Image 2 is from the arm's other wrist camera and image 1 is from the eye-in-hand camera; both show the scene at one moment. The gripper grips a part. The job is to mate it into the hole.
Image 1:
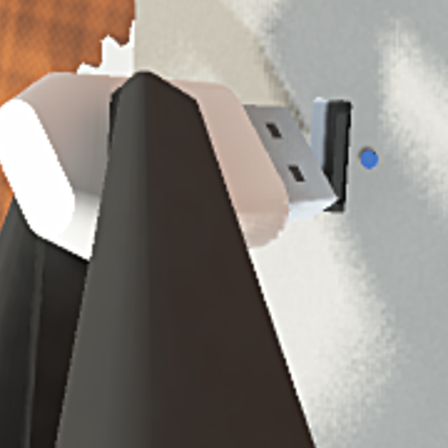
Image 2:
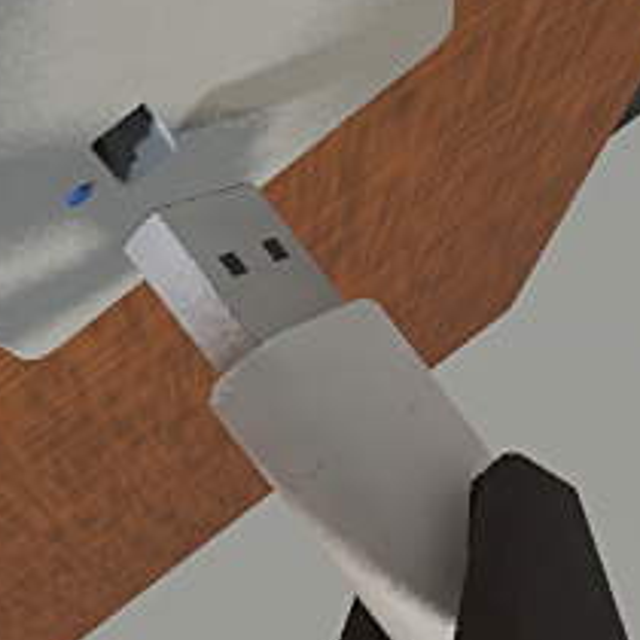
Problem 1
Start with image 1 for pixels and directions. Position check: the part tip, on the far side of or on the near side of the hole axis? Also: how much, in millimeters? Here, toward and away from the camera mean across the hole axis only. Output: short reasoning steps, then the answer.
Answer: Image 1: tip at [298, 162], hole at [328, 155]
Image 2: tip at [187, 212], hole at [135, 147]
Let g be the gap along the axis, d the offset away from image 1's camera, and s the offset downward in image 1
s ≈ 0.7 mm
In image 1 it looks 3.3 mm out along the axis: 0.53 g + 0.85 d = 3.3
In image 2 it looks 5.6 mm out along the axis: 0.95 g - 0.03 d - 0.31 s = 5.6
Solving: g = 6.1 mm, d = 0.1 mm
So: far side, 0.1 mm

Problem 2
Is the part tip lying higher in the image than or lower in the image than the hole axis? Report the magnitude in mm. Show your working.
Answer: Tip at [298, 162], hole at [328, 155]
Gap along the axis ≈ 6.1 mm
Pushed straight in, it lands at [328, 162]
Its miss has a component of 6.3 px toward the bottom of the picture
Scale that way ≈ 8.91 px/mm
Offset = 6.3 / 8.91 = 0.7 mm
So: lower, 0.7 mm

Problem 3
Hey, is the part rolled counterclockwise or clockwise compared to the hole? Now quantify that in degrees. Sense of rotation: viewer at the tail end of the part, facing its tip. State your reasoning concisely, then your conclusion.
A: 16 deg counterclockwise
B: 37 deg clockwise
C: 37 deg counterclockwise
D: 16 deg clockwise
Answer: Across its tip, its midline runs from [273, 116] to [323, 210]
Matched to the hole, that would run from [302, 107] to [294, 217]
So it's rolled about 37° counterclockwise
So: C

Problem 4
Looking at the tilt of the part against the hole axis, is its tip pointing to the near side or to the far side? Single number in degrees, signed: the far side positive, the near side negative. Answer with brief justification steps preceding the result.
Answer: If it were straight, the part would be seen about 33° from end-on
It's seen about 32° from end-on
Its tail end leans 33 - 32 = 1° to the near side, so its tip points to the far side
So: +1
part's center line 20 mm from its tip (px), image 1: [188, 165]
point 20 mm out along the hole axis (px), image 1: [223, 158]
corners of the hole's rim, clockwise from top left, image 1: [313, 98], [352, 100], [344, 213], [305, 209]
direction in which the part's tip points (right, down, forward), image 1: [0.61, -0.04, 0.79]
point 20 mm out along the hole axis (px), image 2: [311, 365]
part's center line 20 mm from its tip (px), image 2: [359, 433]
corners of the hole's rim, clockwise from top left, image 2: [88, 145], [147, 99], [178, 149], [125, 191]
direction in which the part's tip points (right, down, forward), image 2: [-0.61, -0.79, -0.05]
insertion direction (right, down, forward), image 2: [-0.63, -0.78, -0.05]
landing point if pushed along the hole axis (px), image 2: [133, 145]
